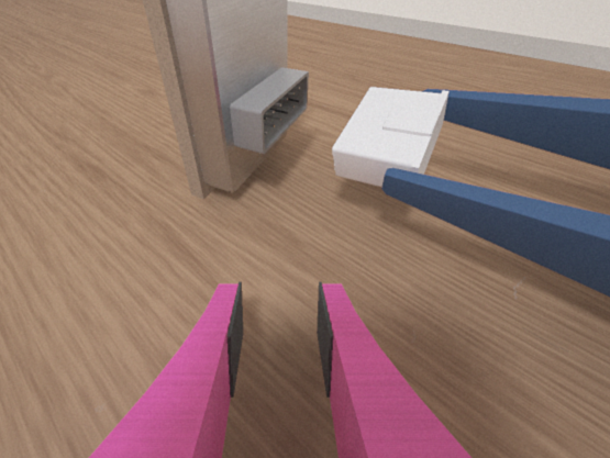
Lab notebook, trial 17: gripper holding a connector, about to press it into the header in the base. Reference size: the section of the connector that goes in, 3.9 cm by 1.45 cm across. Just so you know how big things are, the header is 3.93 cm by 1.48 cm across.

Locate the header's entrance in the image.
(287, 109)
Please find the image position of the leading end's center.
(354, 129)
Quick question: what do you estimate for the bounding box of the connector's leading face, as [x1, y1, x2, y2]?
[331, 85, 371, 177]
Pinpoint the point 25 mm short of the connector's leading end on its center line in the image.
(421, 141)
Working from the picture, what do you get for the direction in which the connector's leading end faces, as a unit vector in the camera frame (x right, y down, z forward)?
[-0.84, -0.24, 0.49]
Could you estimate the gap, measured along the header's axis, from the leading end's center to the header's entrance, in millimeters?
26 mm
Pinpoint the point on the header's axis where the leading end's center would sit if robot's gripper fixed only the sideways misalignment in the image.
(351, 123)
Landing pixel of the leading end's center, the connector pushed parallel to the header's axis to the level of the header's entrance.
(293, 116)
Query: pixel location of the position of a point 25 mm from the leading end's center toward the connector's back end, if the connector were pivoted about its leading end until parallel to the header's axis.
(421, 144)
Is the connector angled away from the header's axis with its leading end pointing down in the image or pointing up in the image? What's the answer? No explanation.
Down
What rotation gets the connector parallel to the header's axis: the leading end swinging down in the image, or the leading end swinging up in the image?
Up
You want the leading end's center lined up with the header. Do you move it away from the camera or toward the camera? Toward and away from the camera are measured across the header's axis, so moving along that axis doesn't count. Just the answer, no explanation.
Toward
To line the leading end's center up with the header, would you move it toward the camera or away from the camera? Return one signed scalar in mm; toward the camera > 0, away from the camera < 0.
8
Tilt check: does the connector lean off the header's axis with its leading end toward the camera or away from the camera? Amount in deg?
Away, 8°
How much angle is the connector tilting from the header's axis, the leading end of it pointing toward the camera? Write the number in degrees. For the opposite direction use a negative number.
-8
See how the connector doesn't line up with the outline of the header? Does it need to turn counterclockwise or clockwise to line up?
clockwise
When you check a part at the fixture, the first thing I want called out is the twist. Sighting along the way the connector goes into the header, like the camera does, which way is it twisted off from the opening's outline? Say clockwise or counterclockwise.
counterclockwise
